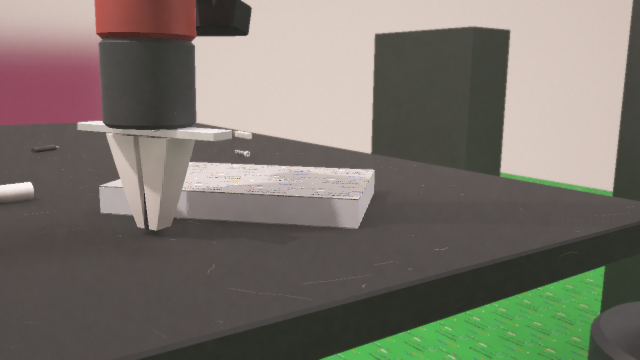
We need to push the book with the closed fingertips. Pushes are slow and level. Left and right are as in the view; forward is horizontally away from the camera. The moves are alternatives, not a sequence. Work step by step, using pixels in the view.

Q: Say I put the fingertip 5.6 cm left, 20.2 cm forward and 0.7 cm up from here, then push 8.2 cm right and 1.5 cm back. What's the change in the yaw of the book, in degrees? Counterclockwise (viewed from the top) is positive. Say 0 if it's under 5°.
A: Center of mass: (250, 189)
Path: (154, 172) to (229, 175)
Looking along the push, its line passes 7.0 cm left of the center of mass.
Pushing on the left turns it clockwise.
Answer: -20

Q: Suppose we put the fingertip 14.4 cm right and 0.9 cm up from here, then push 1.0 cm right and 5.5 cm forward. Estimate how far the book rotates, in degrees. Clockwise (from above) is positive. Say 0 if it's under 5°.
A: Center of mass: (250, 189)
Path: (354, 218) to (362, 202)
Looking along the push, its line passes 10.6 cm right of the center of mass.
Pushing on the right turns it counterclockwise.
Answer: -15

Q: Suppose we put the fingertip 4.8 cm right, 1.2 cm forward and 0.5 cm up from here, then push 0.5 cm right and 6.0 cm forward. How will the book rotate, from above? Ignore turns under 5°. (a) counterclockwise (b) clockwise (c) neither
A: Center of mass: (250, 189)
Path: (223, 218) to (241, 201)
The line of the push goes through the center of mass.
That leaves almost no lever to turn it.
Answer: c

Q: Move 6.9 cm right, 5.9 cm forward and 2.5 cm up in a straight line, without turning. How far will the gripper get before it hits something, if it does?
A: Path of the gripper's tip: (154, 227) to (257, 180)
Height above the table: 0.4 cm to 2.9 cm
After 4.9 cm, a finger hits the book at (207, 191).
Answer: About 4.9 cm
